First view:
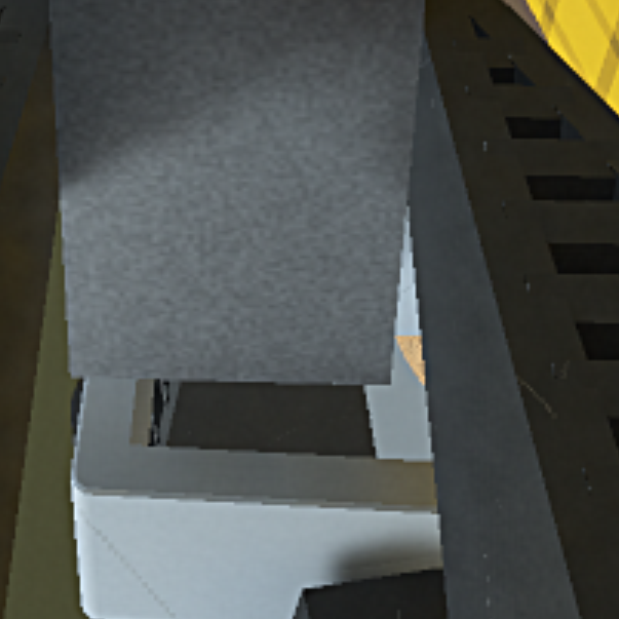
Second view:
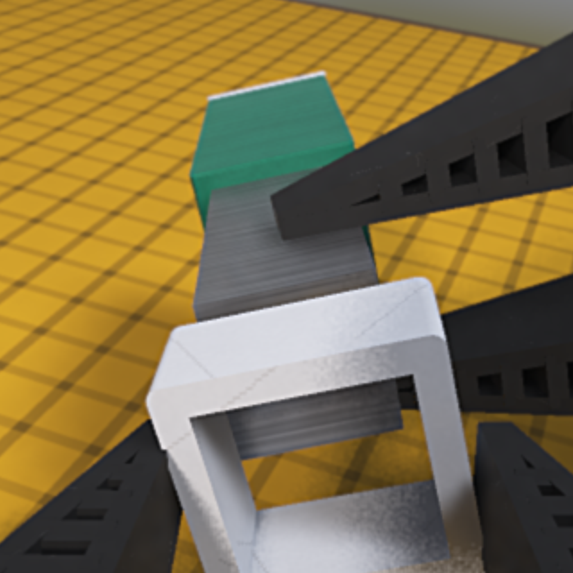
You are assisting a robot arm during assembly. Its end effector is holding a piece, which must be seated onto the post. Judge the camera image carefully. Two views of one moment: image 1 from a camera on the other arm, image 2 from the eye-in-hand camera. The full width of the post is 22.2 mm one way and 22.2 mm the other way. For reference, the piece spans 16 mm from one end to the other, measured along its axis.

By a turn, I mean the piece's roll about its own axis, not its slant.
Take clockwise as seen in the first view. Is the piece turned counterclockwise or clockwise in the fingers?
clockwise

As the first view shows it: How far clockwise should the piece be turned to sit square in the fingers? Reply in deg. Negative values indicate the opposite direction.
-13

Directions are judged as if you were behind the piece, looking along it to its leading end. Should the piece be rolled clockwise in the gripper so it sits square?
yes
